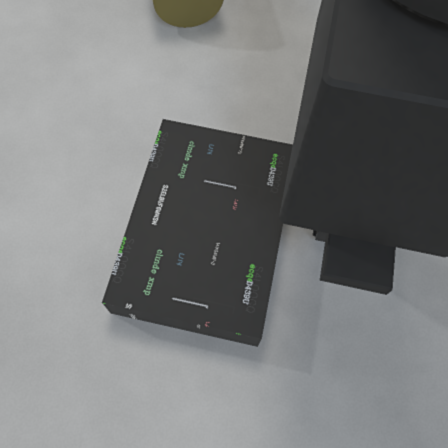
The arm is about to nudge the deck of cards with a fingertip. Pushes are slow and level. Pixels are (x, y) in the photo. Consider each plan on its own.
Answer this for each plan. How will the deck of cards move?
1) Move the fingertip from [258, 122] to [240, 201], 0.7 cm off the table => It slides, and turns clockwise by about 10° (seen from above).
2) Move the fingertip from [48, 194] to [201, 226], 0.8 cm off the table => It slides along with almost no turn.
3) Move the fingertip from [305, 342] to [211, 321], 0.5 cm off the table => It slides, and turns clockwise by about 20° (seen from above).
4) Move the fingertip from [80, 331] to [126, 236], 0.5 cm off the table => It slides along with almost no turn.
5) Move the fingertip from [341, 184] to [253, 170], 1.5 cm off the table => It slides, and turns counterclockwise by about 15° (seen from above).
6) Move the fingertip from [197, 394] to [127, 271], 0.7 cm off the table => It slides, and turns clockwise by about 30° (seen from above).
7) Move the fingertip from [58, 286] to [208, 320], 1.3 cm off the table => It slides, and turns counterclockwise by about 35° (seen from above).
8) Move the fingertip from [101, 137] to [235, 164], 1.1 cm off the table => It slides, and turns clockwise by about 35° (seen from above).
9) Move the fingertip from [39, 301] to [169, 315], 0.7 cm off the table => It slides, and turns counterclockwise by about 25° (seen from above).
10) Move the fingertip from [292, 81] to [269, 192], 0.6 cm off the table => It slides, and turns clockwise by about 15° (seen from above).
